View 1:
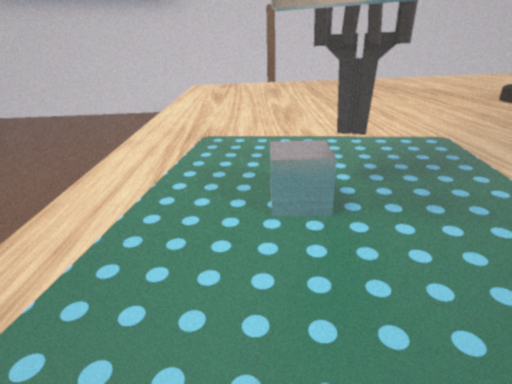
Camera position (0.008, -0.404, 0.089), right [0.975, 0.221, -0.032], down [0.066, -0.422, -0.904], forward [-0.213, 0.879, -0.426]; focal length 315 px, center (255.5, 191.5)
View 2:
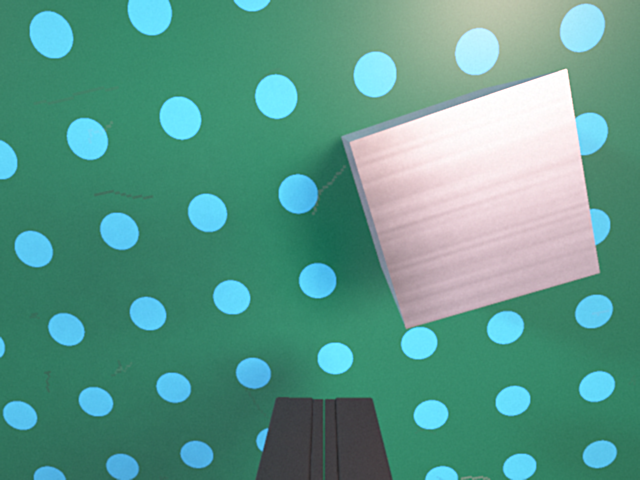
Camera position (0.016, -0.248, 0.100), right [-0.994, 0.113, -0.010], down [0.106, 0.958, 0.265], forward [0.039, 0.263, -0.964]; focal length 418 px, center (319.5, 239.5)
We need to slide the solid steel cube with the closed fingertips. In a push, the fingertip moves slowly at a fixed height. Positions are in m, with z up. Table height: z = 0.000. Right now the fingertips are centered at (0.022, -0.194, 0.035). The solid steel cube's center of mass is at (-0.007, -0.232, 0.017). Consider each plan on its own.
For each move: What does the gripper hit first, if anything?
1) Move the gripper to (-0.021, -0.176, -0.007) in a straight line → The table
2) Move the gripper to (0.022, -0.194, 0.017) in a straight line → Nothing
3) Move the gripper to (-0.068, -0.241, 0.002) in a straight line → The solid steel cube
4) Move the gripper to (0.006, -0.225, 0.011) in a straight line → The solid steel cube
